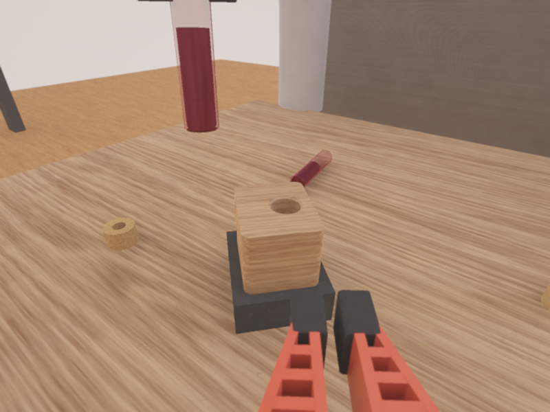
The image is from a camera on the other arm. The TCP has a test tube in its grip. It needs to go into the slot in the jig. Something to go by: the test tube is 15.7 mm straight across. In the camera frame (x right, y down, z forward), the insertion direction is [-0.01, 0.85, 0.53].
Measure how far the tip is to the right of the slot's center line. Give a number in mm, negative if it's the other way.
-39.7

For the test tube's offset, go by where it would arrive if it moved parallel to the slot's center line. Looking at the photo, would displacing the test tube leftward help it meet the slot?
No

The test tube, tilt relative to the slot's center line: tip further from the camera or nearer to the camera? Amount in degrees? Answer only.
5.2° nearer
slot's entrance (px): (285, 204)
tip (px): (202, 129)
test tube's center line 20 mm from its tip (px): (197, 82)
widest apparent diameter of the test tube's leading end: 31 px
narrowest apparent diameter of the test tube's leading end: 7 px
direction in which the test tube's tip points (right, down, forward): [-0.01, 0.90, 0.45]
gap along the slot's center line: 41.9 mm
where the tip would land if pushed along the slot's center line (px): (210, 206)
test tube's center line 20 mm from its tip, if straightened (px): (197, 83)
